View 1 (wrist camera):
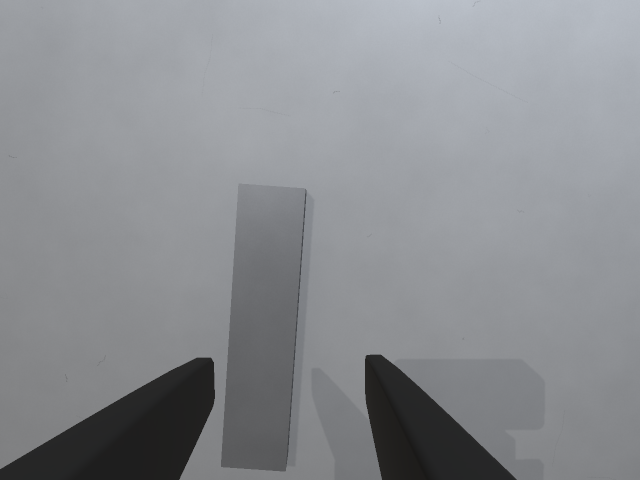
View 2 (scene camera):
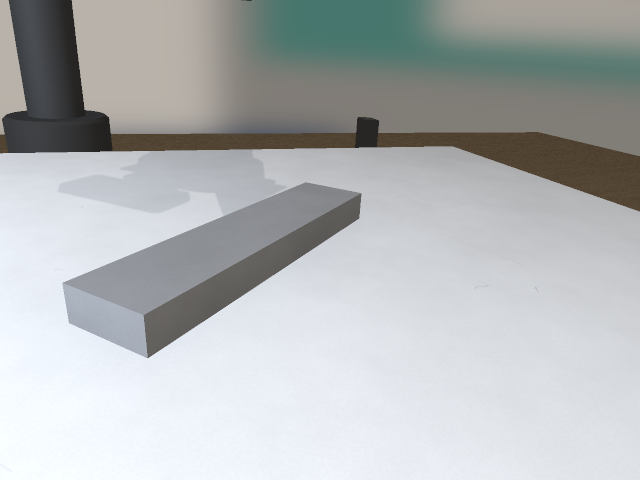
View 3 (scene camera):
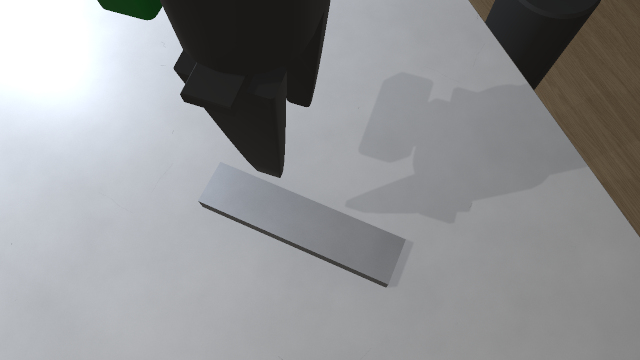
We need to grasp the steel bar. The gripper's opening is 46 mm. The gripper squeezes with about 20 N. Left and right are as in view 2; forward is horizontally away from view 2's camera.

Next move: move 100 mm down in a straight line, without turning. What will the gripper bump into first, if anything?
The steel bar
